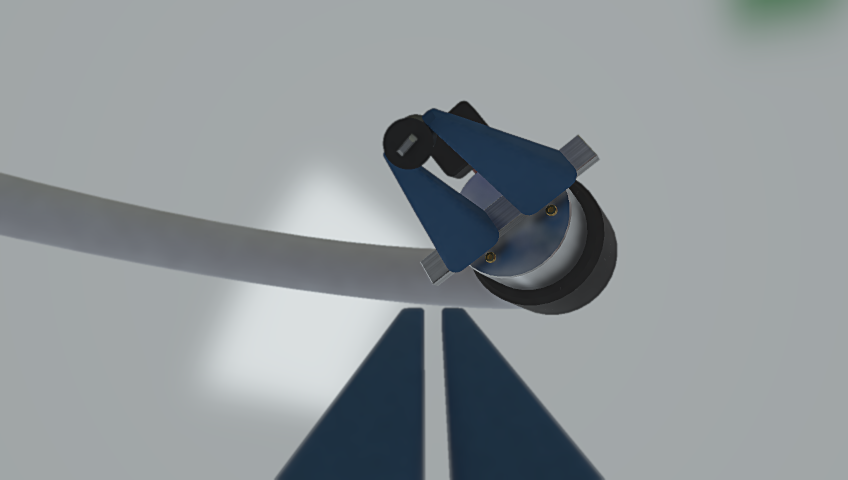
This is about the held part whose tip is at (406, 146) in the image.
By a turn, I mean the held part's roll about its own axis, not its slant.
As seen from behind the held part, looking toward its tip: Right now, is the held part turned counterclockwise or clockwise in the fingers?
Clockwise

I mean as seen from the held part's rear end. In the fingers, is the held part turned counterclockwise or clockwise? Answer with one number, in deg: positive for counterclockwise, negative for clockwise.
-7.1

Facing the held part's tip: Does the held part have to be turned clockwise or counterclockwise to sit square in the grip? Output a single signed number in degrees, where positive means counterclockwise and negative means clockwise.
-7.1
